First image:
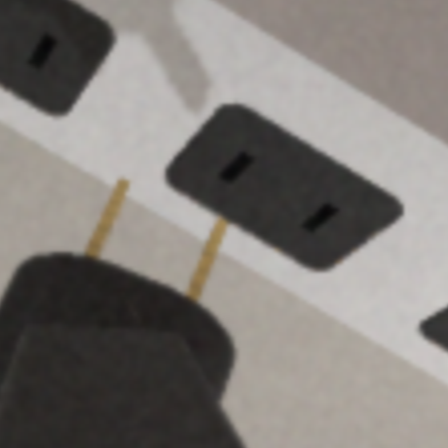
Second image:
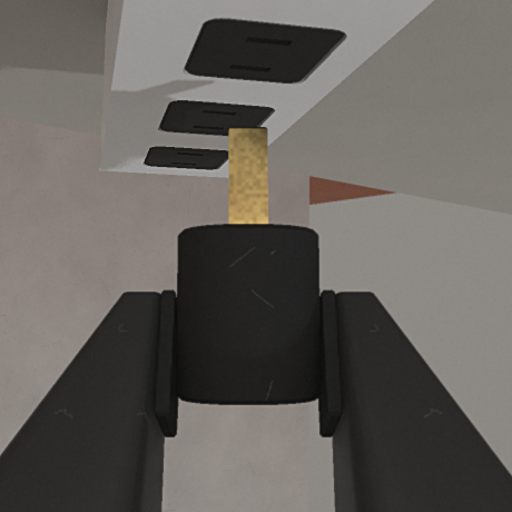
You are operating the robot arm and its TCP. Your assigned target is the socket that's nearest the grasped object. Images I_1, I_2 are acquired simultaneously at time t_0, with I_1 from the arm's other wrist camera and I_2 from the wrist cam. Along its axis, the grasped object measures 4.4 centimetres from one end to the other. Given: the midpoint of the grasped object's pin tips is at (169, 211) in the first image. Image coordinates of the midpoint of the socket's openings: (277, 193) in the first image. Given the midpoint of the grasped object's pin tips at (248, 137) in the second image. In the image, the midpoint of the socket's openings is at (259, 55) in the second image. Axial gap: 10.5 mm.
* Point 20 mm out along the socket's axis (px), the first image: (230, 315)
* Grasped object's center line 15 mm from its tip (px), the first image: (127, 308)
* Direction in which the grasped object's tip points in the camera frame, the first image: [0.36, -0.78, 0.51]
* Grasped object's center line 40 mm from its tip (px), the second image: (248, 374)
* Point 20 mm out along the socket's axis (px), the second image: (257, 179)
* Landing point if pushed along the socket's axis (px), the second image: (249, 78)
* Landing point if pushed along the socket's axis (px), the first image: (196, 150)
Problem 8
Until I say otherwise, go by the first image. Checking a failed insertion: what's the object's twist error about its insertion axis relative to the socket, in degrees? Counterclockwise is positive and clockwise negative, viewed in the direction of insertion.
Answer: 13°
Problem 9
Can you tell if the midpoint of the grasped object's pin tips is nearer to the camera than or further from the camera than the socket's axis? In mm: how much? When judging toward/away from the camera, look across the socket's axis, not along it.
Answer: Nearer, 1.9 mm
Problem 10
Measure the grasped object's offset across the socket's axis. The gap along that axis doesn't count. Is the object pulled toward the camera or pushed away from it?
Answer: pulled
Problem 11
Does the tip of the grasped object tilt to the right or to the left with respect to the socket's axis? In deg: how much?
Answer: Left, 1°
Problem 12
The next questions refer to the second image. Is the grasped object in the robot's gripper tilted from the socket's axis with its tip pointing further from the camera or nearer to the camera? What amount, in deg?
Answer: Further, 1°
